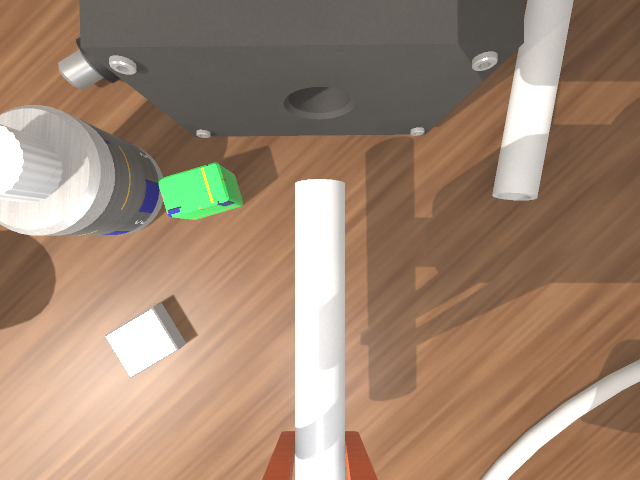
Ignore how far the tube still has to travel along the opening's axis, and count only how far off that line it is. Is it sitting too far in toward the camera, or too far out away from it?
Too far out away from it
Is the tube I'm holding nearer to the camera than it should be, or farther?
It's farther than it should be.
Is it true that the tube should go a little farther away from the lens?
No
